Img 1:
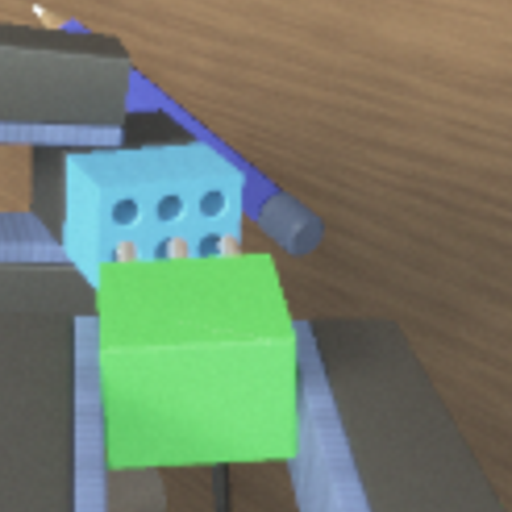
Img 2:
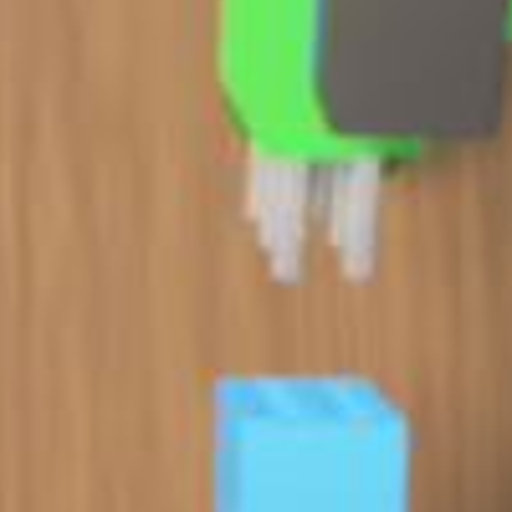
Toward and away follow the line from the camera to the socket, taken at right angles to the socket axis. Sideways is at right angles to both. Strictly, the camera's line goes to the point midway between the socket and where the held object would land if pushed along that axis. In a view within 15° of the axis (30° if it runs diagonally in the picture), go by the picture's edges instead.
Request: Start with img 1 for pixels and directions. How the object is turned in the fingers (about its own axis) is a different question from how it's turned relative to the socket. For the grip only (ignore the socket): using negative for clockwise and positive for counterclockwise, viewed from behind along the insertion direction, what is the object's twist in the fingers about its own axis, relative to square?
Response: 5°

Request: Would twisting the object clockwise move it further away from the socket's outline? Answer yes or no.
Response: No

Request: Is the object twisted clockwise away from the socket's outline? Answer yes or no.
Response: No

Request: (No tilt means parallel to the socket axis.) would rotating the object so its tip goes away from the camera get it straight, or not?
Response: no

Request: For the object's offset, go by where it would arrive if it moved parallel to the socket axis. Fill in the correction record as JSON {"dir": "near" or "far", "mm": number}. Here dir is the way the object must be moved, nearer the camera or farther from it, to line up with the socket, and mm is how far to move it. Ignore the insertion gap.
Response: {"dir": "far", "mm": 3.3}

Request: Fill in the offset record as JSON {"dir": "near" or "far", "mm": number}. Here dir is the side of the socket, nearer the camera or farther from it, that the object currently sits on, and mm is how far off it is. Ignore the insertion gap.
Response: {"dir": "near", "mm": 3.3}

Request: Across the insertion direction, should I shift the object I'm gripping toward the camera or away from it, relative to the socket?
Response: I should shift it away from the camera.

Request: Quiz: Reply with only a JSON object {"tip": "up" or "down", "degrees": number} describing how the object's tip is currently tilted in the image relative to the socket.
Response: {"tip": "up", "degrees": 13}

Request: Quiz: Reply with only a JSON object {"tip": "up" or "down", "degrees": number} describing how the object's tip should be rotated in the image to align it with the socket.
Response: {"tip": "down", "degrees": 13}

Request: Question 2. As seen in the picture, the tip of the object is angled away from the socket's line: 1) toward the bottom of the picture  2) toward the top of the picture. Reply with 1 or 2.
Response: 2
